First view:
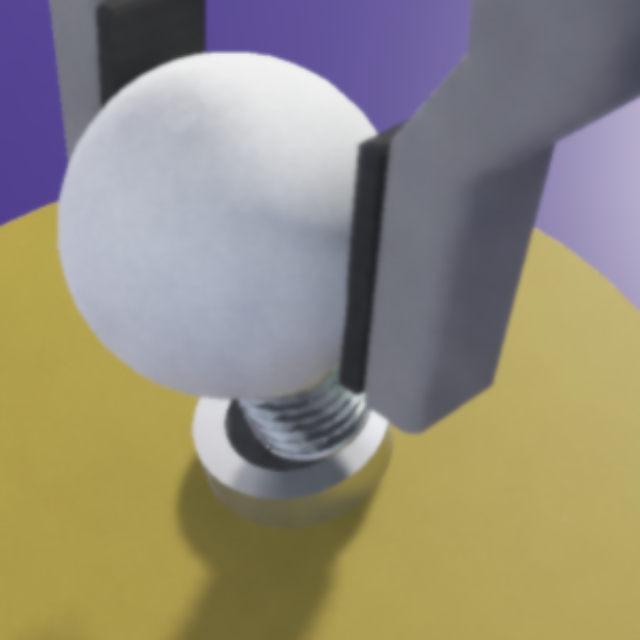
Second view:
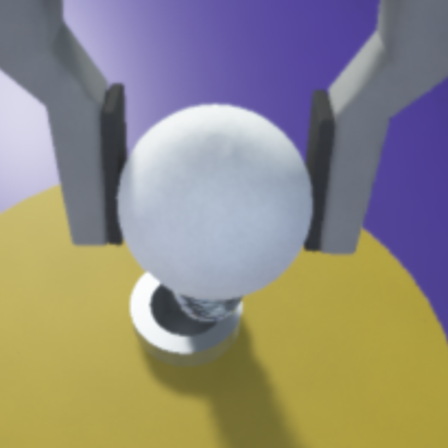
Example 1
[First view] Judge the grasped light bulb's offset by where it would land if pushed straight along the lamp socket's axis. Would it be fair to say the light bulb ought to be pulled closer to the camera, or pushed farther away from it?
pushed

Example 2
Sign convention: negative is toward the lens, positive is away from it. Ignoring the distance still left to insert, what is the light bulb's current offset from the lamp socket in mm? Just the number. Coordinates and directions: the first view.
-4

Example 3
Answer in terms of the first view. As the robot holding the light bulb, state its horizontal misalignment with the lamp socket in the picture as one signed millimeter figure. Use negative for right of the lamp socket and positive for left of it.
-3 mm

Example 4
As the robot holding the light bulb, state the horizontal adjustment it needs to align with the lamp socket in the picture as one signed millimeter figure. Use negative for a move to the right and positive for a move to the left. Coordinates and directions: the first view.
+3 mm

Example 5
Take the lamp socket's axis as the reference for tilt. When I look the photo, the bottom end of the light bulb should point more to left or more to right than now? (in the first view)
left

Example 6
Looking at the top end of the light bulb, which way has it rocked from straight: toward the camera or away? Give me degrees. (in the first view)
Toward the camera, 5°
